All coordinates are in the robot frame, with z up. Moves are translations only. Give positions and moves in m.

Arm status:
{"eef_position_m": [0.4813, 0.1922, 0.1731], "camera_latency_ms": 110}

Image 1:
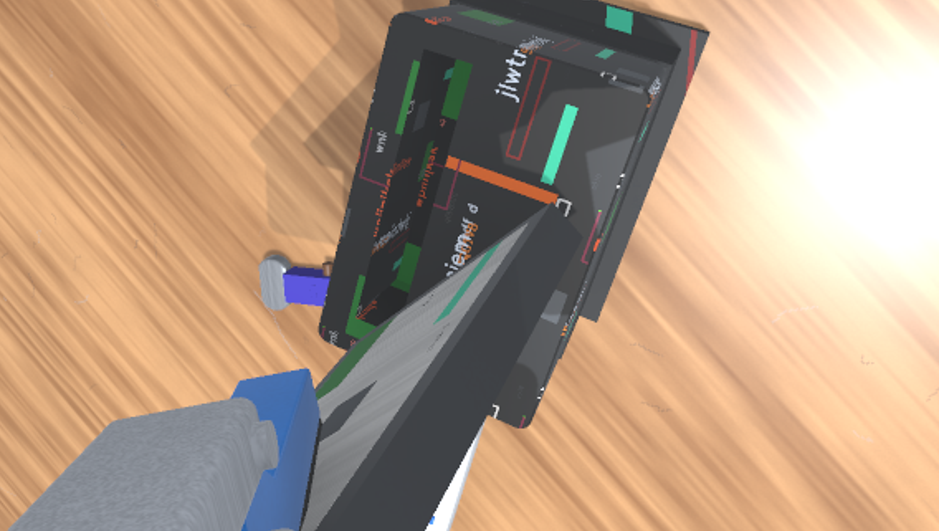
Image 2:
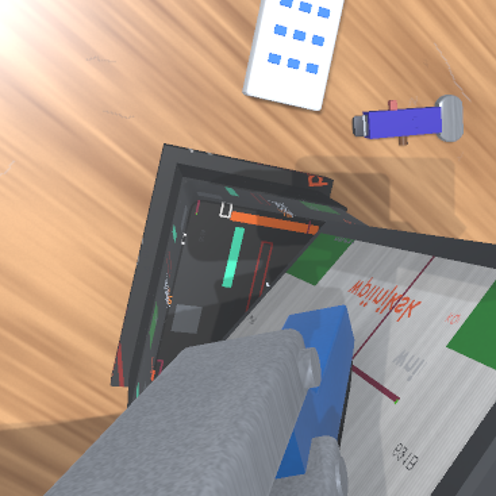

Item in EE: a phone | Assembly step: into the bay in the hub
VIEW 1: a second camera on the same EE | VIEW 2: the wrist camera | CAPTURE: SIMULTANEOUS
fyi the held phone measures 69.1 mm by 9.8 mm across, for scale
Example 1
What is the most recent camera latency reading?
110 ms

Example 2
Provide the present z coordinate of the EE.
0.1731
